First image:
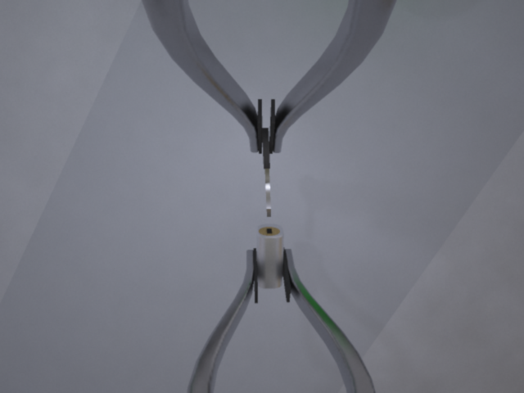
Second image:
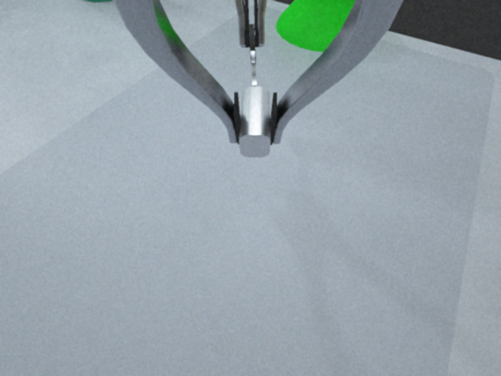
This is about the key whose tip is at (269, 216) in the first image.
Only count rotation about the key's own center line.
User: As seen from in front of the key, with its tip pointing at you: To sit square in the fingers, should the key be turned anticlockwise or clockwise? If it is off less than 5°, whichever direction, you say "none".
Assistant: none
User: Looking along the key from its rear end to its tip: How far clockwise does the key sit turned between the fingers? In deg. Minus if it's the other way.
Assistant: 0
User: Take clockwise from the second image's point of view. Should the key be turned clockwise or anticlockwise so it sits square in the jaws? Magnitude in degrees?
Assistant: 0°
